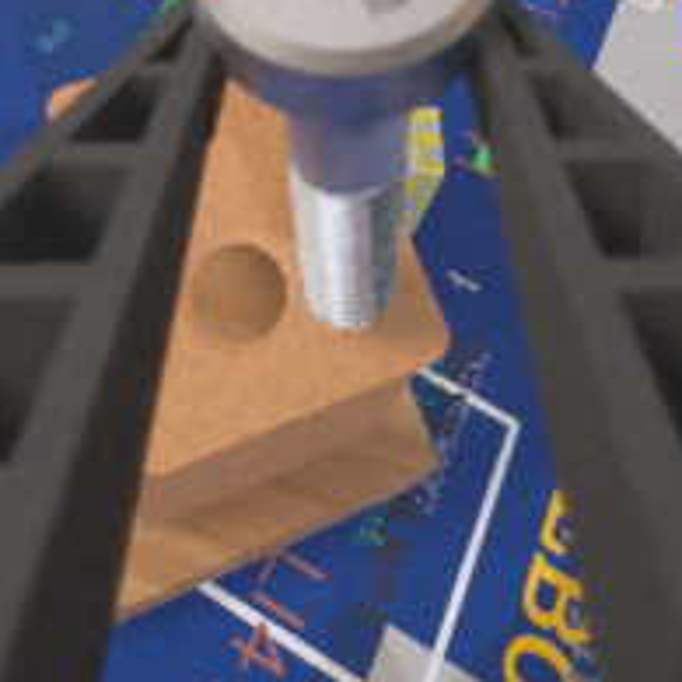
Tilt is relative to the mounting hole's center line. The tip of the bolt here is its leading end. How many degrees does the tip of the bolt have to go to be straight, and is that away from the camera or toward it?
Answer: 4°, toward the camera
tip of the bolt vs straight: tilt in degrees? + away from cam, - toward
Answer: +4°
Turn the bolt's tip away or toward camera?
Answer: toward
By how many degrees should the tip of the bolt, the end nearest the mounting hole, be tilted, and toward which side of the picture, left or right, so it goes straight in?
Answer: 9° to the left
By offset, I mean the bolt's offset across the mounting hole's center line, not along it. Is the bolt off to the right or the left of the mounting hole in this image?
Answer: The right
